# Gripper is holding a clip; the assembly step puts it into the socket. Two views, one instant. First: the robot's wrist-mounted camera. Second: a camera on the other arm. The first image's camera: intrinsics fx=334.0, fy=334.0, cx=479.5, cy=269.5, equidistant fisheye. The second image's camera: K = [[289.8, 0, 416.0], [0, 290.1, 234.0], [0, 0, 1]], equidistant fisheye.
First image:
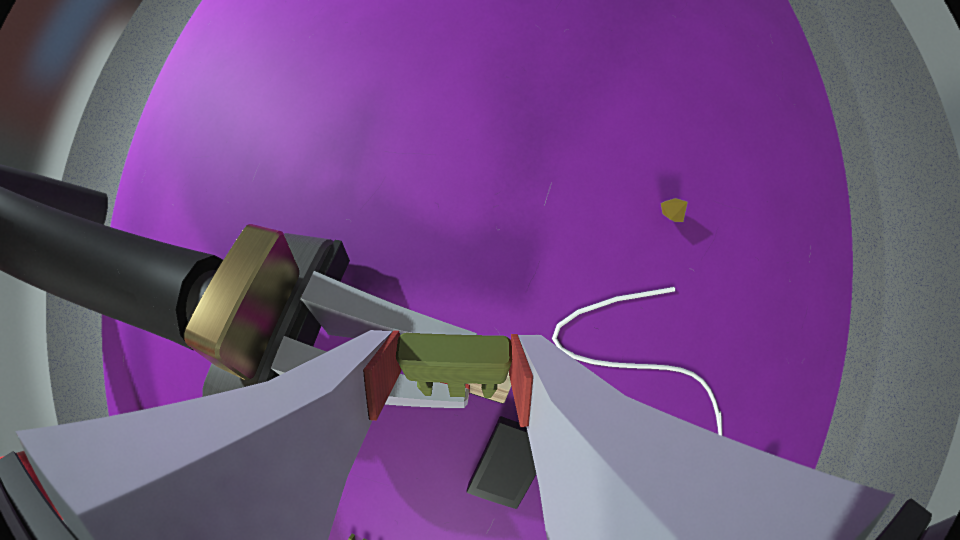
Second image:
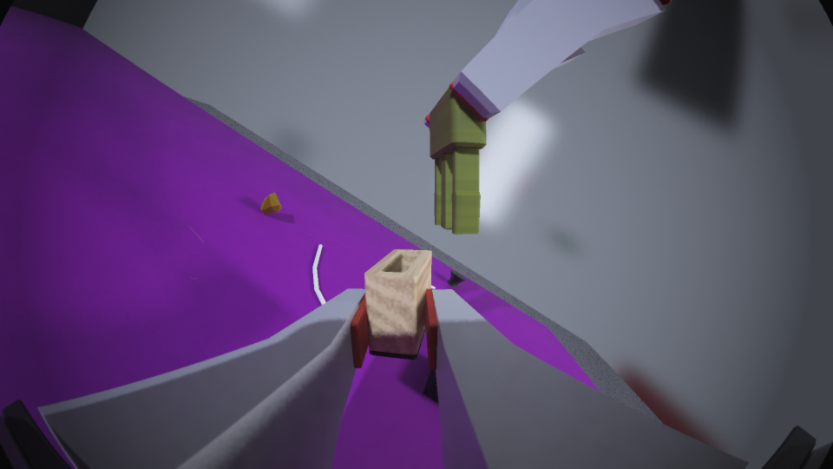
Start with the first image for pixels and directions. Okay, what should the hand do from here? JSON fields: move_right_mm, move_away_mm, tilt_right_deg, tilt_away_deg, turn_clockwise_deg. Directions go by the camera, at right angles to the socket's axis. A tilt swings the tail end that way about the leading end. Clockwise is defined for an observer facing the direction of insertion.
{"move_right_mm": 7.3, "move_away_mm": 16.0, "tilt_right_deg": 0, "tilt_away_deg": 0, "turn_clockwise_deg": 18}
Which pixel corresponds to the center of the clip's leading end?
(458, 388)
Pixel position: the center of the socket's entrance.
(474, 362)
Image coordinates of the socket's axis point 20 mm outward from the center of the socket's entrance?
(474, 345)
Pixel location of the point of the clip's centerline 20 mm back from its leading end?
(456, 373)
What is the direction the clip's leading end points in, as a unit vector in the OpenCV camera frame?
[-0.03, 0.59, 0.81]
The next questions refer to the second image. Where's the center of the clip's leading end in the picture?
(453, 228)
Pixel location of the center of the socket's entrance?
(403, 260)
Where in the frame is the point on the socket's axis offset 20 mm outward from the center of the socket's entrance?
(402, 203)
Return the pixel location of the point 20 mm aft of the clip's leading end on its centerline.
(454, 168)
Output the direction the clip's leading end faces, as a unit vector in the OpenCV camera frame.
[0.00, 0.99, 0.14]
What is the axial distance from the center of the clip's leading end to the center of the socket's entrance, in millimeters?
12
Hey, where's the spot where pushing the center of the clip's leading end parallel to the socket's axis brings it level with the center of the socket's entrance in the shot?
(453, 262)
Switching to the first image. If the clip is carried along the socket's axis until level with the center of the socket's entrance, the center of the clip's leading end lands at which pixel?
(458, 395)
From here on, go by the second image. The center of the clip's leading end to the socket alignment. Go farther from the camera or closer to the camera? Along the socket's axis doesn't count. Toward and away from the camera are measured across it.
Farther
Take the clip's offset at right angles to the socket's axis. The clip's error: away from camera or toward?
Toward the camera.
